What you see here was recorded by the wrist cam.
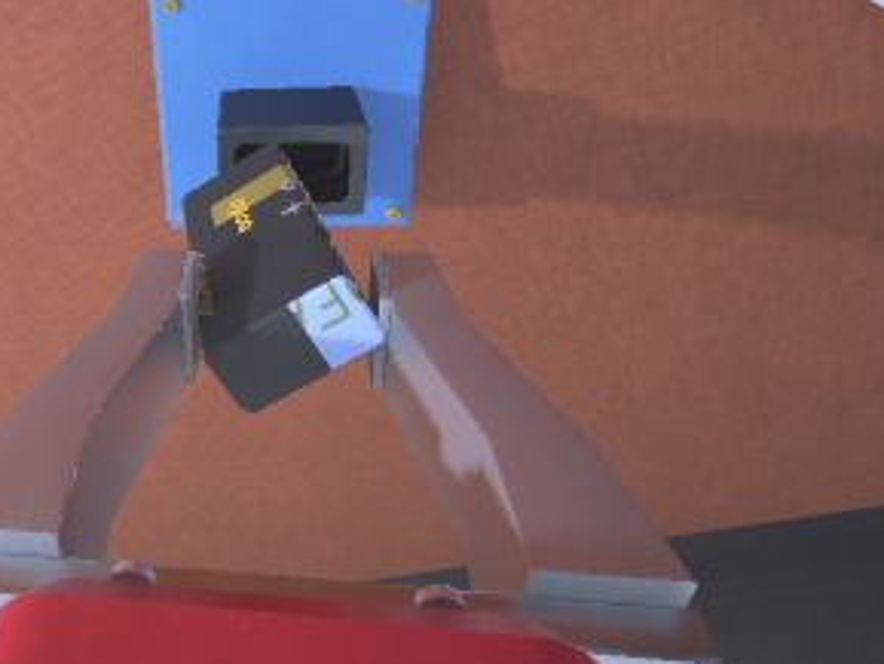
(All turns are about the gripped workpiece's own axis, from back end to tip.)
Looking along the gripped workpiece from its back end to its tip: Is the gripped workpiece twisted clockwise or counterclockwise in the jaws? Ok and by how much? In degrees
30° counterclockwise
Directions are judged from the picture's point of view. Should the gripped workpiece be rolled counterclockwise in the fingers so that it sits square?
no
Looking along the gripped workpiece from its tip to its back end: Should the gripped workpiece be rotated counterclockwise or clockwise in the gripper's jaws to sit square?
counterclockwise
